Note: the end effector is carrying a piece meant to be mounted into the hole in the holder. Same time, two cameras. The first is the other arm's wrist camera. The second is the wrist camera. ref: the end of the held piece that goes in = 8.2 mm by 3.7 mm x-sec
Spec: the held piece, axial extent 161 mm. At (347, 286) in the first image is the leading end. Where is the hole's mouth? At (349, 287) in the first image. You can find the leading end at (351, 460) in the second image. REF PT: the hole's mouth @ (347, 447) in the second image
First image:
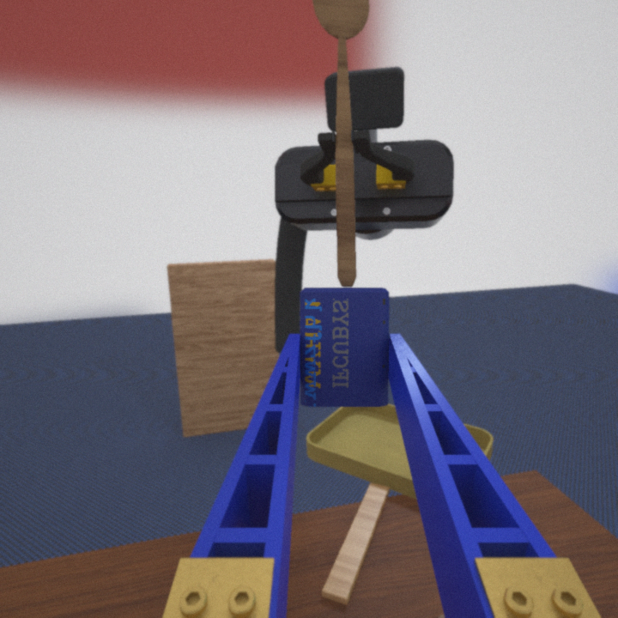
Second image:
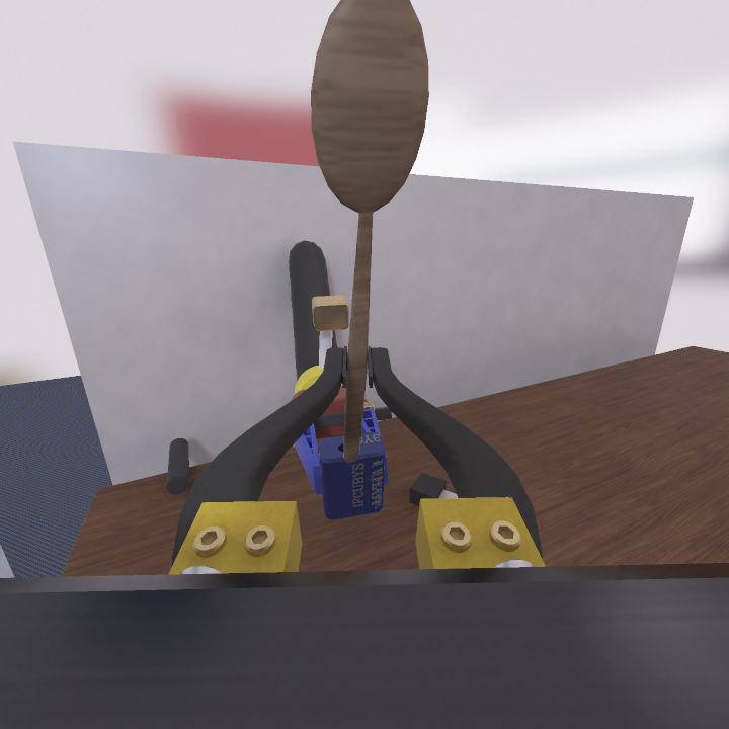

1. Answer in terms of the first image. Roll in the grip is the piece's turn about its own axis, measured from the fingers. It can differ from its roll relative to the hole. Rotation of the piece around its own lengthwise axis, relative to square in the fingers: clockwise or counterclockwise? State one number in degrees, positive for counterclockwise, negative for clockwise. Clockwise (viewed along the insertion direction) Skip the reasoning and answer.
19
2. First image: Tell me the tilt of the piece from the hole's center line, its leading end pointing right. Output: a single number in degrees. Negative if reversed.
1
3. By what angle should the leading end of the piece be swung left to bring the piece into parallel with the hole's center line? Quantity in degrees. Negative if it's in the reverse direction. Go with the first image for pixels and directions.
1
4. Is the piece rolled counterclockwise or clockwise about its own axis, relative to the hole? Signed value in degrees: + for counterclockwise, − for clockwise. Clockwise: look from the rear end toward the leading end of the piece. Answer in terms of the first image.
9
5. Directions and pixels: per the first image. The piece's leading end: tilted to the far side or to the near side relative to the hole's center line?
near side
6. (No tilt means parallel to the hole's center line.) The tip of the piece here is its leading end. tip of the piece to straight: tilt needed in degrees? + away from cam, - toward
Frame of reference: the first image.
+13°
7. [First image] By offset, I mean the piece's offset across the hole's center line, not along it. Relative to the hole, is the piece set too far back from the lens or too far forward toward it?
Too far back from the lens, 10.0 mm.
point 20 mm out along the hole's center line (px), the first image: (349, 237)
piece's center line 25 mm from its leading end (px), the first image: (346, 229)
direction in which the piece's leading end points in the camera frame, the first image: [0.01, 0.98, -0.18]
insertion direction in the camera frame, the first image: [0.00, 1.00, 0.05]
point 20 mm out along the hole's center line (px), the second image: (347, 416)
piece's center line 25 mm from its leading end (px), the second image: (353, 429)
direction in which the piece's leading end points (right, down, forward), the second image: [-0.06, 0.74, 0.67]
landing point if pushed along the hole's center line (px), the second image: (351, 460)
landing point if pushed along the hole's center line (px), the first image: (347, 287)
